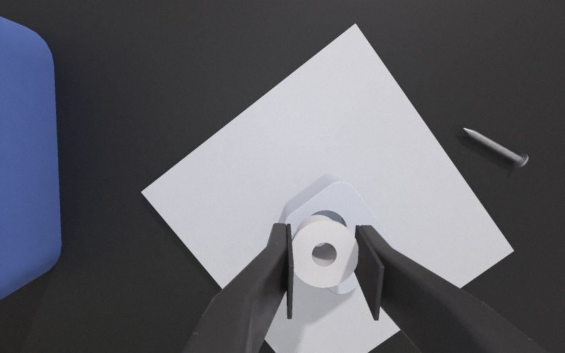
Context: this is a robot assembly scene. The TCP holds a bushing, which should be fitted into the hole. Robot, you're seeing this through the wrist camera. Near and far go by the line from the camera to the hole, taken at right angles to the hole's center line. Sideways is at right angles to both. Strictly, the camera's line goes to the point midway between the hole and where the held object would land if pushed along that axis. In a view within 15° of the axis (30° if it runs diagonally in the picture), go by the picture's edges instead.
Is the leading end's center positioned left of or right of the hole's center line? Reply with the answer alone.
left

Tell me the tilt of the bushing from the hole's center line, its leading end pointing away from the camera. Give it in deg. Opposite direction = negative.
+0.2

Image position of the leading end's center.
(317, 236)

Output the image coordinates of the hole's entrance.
(325, 231)

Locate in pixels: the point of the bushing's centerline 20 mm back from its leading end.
(323, 251)

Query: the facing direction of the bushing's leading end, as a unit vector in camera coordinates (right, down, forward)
[-0.01, -0.13, 0.99]

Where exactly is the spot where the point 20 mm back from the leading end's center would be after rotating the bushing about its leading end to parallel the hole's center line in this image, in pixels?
(323, 251)

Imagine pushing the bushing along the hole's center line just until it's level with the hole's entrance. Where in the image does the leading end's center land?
(315, 231)

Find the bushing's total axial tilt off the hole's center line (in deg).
0.2 degrees
